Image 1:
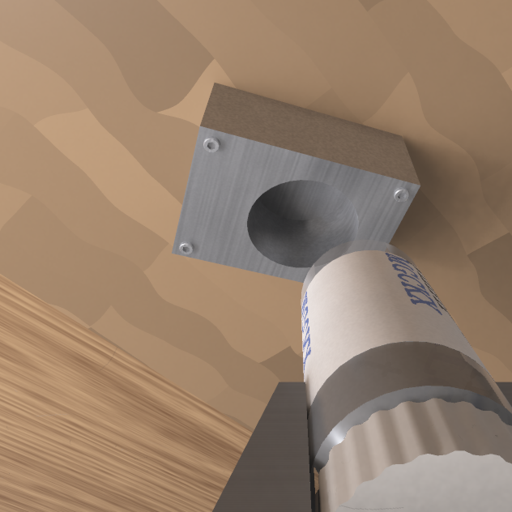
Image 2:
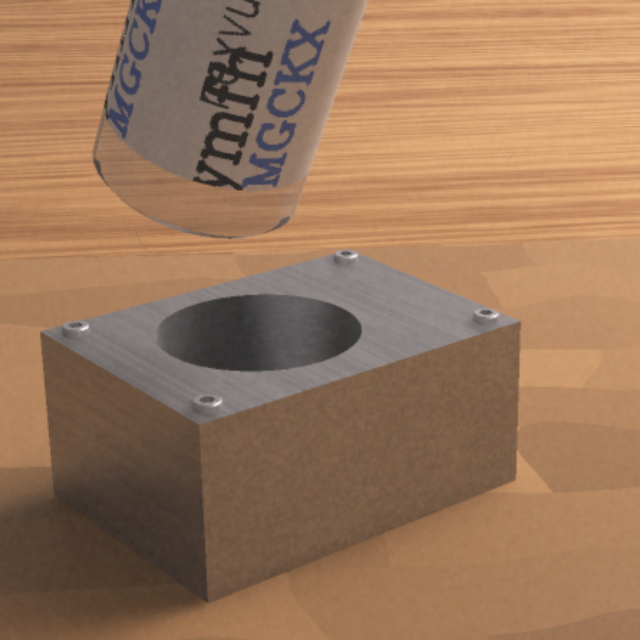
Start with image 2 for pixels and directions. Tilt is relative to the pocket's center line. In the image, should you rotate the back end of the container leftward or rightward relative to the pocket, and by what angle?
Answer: Leftward, 17°
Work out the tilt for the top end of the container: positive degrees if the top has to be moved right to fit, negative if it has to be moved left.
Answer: -17°
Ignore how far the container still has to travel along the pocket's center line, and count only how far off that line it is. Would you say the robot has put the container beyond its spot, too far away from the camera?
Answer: No
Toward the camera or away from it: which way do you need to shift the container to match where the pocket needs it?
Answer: Away
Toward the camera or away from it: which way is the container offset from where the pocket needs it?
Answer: Toward
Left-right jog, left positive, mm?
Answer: -12.1 mm
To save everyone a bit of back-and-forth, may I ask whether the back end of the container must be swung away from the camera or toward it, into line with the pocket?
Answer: Away
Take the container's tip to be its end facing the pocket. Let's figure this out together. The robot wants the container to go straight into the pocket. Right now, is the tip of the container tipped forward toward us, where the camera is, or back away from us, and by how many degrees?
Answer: Back away from us, 14 degrees.
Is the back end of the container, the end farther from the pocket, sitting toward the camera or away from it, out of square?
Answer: Toward the camera
